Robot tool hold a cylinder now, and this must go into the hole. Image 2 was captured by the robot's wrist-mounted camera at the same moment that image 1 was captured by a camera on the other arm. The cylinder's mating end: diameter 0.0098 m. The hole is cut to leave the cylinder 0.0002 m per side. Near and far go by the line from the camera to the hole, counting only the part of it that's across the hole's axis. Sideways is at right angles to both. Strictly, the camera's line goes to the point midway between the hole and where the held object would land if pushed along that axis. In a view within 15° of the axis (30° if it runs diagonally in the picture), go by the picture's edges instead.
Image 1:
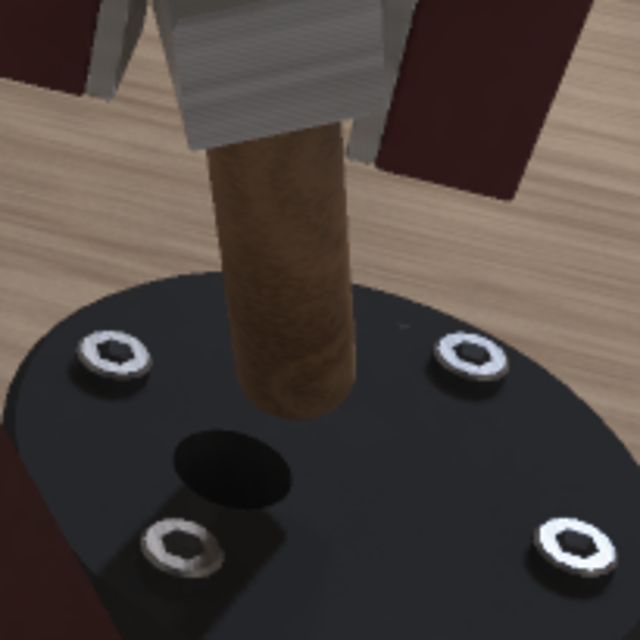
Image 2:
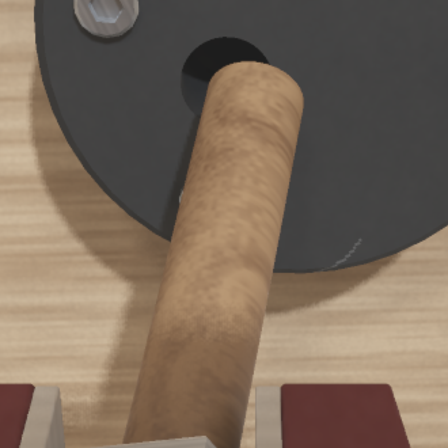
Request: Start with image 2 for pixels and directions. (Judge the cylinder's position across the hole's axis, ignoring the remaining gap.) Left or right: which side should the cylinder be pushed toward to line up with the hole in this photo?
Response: left
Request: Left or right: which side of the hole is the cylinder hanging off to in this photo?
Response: right
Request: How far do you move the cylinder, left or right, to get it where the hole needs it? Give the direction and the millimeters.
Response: 3 mm left
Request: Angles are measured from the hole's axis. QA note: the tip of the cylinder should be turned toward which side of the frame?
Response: Left
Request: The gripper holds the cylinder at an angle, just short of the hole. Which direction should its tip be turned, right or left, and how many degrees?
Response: Left, 8 degrees
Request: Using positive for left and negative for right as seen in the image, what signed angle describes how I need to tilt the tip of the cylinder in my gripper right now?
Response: 8°
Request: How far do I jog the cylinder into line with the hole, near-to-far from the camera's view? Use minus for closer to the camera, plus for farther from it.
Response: +2 mm
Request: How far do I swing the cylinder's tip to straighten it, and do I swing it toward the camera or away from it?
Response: 26°, away from the camera
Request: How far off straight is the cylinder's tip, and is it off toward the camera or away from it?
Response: 26°, toward the camera
